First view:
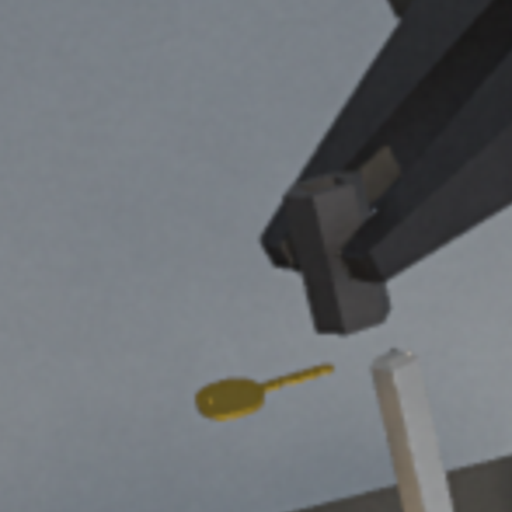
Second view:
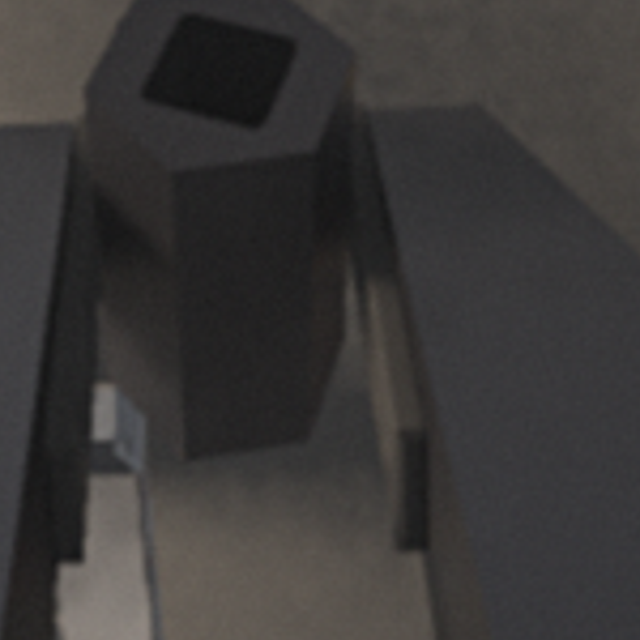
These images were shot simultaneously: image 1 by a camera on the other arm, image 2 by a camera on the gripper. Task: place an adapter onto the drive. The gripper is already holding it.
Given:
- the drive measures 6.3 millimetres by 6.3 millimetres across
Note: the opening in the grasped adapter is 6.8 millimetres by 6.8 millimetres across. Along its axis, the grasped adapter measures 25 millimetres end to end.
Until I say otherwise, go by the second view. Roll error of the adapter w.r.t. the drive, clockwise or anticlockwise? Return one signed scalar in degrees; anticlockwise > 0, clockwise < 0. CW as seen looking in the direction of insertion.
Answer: -22
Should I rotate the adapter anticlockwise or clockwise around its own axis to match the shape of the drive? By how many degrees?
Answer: 22° anticlockwise
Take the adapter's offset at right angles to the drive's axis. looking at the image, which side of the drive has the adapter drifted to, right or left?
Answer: right
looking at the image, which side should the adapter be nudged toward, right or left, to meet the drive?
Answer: left
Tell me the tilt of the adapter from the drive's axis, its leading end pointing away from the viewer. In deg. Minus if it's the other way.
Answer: 1
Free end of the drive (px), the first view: (392, 354)
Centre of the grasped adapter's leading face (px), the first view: (354, 321)
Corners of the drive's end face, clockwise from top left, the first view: (371, 358), (393, 346), (413, 350), (391, 362)
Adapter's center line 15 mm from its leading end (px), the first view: (334, 240)
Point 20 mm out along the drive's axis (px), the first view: (367, 244)
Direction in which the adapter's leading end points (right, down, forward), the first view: [0.19, 0.89, 0.41]
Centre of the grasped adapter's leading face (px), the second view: (226, 362)
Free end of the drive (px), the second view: (87, 415)
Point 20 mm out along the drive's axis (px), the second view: (60, 198)
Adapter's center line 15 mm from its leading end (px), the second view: (223, 196)
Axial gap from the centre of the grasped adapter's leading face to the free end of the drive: 4.8 mm
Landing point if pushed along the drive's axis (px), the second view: (229, 411)
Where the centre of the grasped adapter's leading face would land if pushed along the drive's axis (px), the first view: (360, 347)
